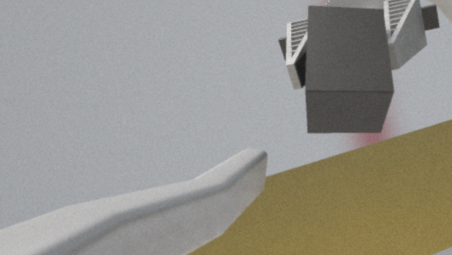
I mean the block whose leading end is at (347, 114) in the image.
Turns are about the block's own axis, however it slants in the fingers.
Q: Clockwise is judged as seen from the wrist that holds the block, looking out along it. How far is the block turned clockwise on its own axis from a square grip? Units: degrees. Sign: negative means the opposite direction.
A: -19.6
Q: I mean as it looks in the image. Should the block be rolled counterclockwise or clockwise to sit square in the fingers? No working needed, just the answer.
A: Counterclockwise
